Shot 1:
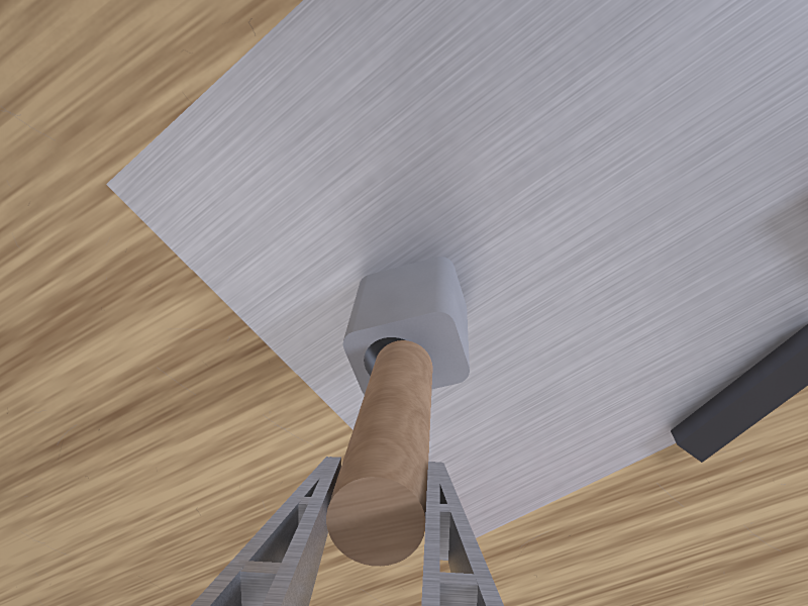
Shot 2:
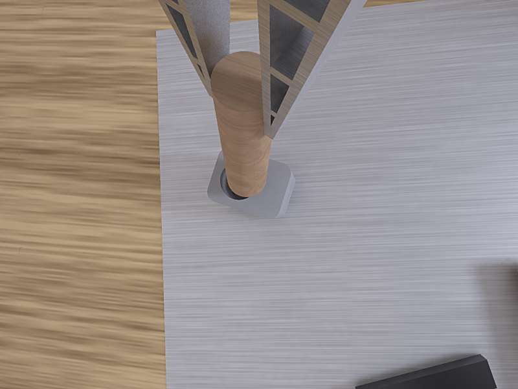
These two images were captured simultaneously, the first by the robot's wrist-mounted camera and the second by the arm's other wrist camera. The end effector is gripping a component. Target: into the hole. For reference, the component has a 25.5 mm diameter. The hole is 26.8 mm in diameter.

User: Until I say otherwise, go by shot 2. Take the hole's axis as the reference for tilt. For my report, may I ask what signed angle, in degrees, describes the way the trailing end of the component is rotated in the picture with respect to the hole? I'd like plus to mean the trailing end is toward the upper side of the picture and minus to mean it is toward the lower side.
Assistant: +12°

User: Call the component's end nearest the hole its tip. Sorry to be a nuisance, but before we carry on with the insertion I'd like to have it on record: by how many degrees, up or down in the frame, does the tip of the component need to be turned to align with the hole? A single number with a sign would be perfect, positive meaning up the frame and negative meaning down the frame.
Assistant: +12°

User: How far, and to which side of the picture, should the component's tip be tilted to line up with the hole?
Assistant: 9° to the right

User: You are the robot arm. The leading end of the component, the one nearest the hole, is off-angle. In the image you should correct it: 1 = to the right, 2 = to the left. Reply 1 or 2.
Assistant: 1

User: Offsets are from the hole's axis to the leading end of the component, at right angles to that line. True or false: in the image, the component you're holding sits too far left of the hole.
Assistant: False

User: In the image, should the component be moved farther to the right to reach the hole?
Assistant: No
